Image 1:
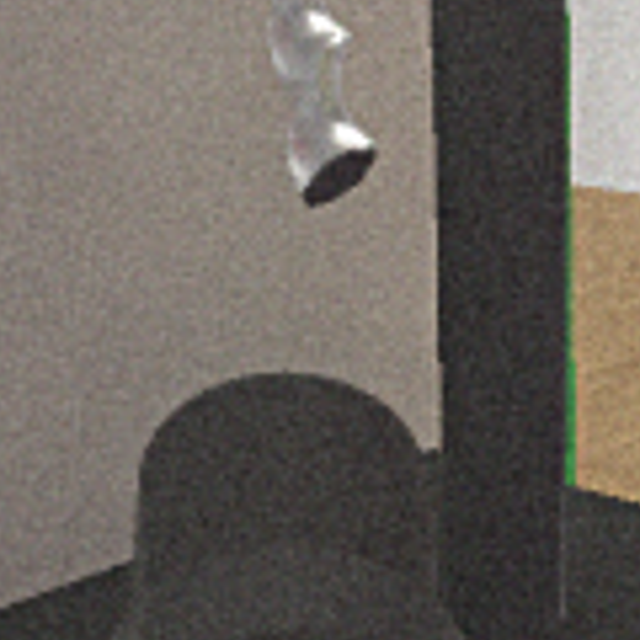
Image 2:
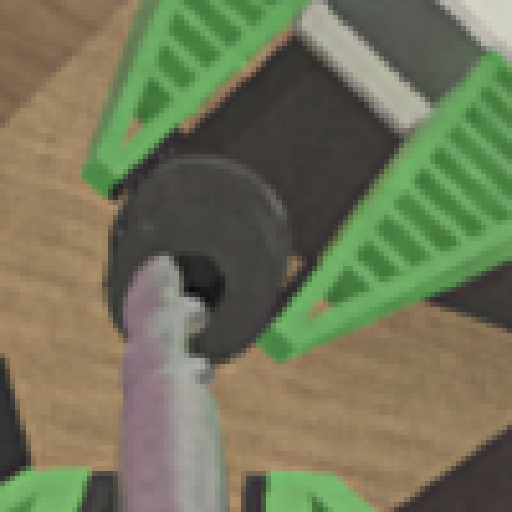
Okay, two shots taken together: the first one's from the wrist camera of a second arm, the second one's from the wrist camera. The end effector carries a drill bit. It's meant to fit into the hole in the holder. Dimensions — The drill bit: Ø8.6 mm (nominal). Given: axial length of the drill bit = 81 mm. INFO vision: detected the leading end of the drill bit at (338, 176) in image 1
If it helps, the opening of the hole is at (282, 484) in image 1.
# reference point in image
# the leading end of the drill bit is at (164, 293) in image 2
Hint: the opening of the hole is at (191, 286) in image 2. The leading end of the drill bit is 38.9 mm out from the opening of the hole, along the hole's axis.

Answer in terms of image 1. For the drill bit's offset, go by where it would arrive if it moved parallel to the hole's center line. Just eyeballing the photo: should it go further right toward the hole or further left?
It should go further left.

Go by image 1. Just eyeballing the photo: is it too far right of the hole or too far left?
It's too far right.

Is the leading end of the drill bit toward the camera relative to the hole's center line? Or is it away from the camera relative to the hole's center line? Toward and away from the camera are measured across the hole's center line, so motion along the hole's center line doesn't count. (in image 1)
Toward

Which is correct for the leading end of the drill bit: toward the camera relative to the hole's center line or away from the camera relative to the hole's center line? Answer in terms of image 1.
Toward

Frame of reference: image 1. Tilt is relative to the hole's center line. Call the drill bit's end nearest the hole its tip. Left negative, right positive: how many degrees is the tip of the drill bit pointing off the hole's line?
4°

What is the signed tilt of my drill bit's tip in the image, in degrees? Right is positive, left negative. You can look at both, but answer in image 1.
4°
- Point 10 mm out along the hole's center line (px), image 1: (281, 406)
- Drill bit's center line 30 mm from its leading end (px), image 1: (307, 23)
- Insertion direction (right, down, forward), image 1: [0.05, 0.61, -0.79]
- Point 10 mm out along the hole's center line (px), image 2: (187, 302)
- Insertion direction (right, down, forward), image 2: [0.01, -0.18, 0.98]
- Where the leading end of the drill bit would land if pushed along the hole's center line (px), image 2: (182, 229)
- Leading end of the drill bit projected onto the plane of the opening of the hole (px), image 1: (356, 436)
